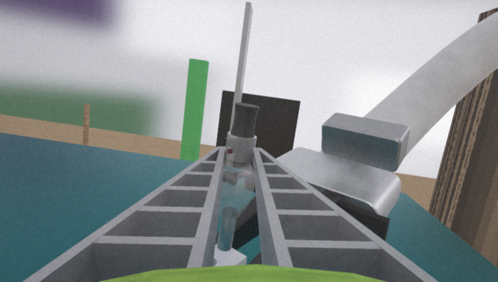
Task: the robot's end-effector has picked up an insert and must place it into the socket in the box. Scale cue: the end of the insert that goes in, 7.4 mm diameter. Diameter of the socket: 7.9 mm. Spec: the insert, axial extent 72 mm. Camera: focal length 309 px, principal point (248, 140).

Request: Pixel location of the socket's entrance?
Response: (209, 262)
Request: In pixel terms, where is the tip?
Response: (224, 247)
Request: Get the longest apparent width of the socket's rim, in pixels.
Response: 15
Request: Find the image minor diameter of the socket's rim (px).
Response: 10
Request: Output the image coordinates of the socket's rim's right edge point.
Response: (216, 261)
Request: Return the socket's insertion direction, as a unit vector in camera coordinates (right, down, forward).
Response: [-0.05, 0.95, 0.32]
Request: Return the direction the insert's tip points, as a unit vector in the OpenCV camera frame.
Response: [-0.16, 0.96, 0.22]
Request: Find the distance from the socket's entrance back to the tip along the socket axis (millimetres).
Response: 10.5
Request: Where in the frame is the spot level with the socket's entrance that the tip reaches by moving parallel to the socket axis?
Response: (223, 264)
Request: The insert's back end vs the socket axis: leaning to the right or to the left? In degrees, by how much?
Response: 7 degrees right
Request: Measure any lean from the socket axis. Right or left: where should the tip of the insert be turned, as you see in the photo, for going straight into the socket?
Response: right
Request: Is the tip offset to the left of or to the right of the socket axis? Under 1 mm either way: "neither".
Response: Right
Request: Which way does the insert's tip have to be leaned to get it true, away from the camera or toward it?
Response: Away
